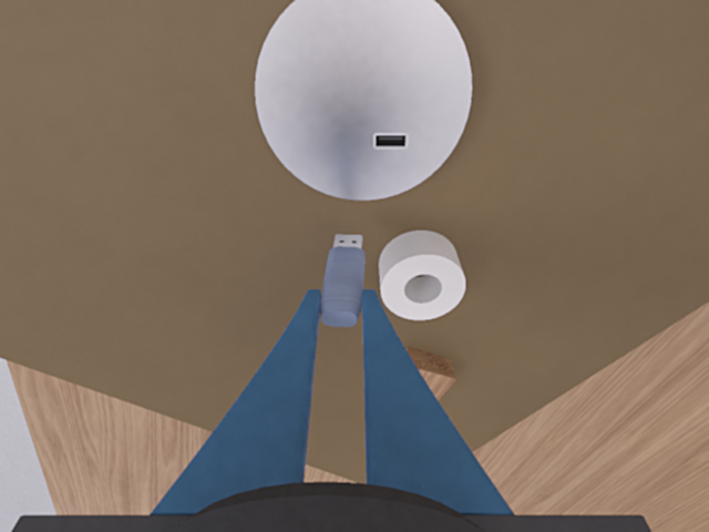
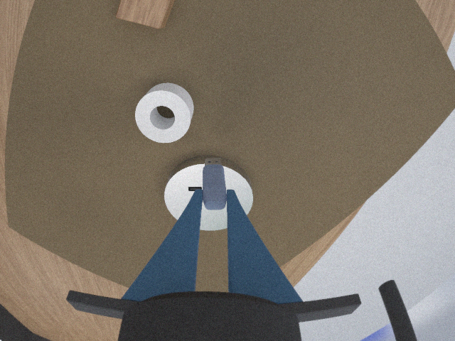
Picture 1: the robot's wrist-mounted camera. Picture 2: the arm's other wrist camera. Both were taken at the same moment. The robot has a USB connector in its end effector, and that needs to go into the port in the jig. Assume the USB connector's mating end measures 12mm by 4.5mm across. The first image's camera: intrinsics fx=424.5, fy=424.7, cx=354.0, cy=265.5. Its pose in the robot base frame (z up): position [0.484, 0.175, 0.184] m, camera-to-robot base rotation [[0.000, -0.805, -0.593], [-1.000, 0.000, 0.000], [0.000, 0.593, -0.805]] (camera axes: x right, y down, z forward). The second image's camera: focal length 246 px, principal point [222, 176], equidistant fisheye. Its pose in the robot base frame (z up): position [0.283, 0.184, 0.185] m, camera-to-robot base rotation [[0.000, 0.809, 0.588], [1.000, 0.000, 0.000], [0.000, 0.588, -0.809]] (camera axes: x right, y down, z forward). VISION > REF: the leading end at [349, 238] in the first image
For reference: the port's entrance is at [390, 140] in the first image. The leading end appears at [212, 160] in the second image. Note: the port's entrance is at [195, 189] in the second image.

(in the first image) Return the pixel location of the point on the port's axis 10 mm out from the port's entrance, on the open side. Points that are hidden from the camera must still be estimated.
[392, 150]
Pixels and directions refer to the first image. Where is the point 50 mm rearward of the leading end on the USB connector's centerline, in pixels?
[339, 318]
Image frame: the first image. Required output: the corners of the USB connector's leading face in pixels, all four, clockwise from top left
[335, 234], [362, 235], [362, 243], [335, 242]
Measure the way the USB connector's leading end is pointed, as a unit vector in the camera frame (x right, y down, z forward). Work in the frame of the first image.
[0.06, -0.60, 0.80]
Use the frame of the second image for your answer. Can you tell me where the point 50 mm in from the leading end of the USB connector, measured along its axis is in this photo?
[215, 205]
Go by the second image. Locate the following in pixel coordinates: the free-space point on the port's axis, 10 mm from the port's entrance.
[194, 196]
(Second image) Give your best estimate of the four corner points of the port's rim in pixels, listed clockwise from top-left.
[188, 186], [201, 186], [202, 191], [188, 191]
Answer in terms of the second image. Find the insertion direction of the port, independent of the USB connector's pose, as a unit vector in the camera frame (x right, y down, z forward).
[0.00, -0.59, 0.81]
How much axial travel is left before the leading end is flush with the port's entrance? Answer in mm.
13 mm
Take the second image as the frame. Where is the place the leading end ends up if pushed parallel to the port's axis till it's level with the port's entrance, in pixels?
[213, 151]
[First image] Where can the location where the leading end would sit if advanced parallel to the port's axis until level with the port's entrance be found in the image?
[349, 223]
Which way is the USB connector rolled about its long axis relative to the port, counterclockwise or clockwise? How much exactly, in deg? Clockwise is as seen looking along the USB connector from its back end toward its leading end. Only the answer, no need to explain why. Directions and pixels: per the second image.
0 deg
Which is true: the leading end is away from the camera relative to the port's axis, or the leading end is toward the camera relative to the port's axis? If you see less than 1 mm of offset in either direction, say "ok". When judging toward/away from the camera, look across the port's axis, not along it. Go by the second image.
Toward
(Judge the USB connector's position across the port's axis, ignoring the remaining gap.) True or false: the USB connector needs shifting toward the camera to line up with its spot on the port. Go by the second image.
False
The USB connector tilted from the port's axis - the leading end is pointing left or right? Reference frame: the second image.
Left
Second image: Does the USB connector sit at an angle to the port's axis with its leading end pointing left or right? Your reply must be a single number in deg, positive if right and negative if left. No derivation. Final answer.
-3
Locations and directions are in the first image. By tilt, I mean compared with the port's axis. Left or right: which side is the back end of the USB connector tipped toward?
Left
